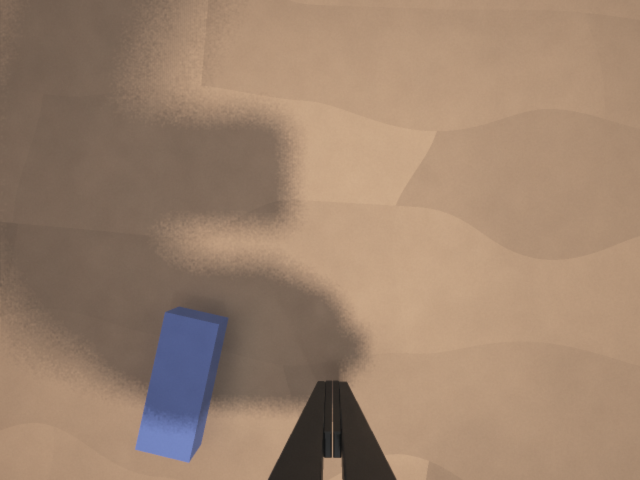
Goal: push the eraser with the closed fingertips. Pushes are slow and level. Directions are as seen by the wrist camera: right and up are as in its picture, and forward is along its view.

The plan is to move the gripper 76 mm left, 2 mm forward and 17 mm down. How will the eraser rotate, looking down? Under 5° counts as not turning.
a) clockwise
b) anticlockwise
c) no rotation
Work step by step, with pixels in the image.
The push goes from [332, 389] to [141, 429].
In the image, it goes mostly left.
The center of mass is at [183, 380].
The push's line passes below the center of mass.
Pushing left, below the center of mass, turns it clockwise.
Answer: a

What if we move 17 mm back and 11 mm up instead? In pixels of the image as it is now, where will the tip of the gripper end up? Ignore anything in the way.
[334, 378]
